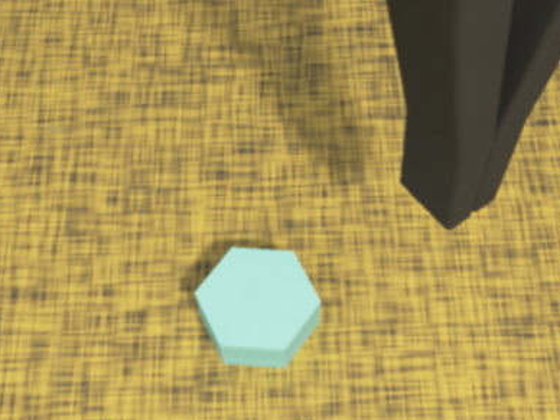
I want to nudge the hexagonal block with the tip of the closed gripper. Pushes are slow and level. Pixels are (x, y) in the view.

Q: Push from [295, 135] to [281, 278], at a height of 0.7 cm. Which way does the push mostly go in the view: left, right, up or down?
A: down

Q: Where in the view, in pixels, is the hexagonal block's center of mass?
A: [258, 307]

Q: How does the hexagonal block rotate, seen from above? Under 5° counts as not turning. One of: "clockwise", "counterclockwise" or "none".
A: clockwise
